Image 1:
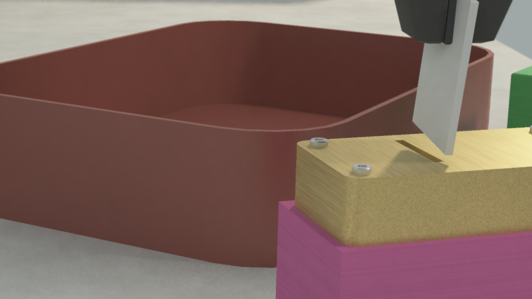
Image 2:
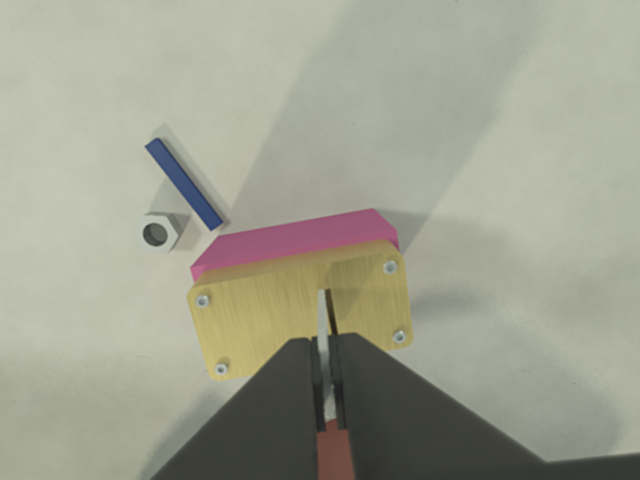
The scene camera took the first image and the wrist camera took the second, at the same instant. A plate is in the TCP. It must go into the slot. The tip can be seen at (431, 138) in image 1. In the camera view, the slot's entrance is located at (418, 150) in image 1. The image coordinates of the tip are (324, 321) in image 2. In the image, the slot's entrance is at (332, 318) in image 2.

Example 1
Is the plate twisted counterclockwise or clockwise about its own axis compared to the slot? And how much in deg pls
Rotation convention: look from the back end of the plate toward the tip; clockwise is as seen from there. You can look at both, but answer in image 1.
Clockwise, 5 degrees
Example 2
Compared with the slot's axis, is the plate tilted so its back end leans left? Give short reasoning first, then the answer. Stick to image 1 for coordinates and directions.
Tip at (431, 138)
20 mm back along its center line: (443, 65)
If it were straight, that would be at (436, 62)
The difference has a component of 7.1 px right
At about 3.93 px/mm, that's 7.1 / 3.93 = 1.8 mm
Its back end leans asin(1.8 / 20) = 5° that way, so its tip points left
=> No
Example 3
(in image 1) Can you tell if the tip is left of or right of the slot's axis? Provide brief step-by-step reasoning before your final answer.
Tip at (431, 138), slot at (418, 150)
Gap along the axis ≈ 3.6 mm
Pushed straight in, it lands at (430, 151)
Its miss has a component of 12.5 px right
Scale that way ≈ 3.84 px/mm
Offset = 12.5 / 3.84 = 3.3 mm
=> Right
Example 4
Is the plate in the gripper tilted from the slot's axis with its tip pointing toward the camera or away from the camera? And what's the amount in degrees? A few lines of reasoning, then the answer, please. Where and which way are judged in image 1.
If it were straight, the plate would be seen about 77° from end-on
It's seen about 69° from end-on
Its back end leans 77 - 69 = 8° toward the camera, so its tip points away from the camera
=> Away, 8 degrees
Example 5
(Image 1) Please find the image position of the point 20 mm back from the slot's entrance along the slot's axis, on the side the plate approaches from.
(423, 75)
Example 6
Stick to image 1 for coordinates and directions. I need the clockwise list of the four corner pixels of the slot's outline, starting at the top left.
(394, 140), (403, 139), (444, 161), (434, 162)
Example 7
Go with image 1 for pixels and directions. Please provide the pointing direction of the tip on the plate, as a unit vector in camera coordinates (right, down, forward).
[-0.10, 0.92, 0.38]
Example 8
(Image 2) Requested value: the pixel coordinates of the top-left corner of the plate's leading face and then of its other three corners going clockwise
(318, 289), (324, 289), (329, 352), (323, 352)
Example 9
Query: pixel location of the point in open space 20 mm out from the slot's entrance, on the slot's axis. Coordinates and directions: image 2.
(337, 347)
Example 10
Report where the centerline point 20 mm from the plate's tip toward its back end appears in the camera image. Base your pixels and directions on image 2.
(324, 342)
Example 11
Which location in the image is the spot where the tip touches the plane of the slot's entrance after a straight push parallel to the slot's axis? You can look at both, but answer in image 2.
(323, 316)
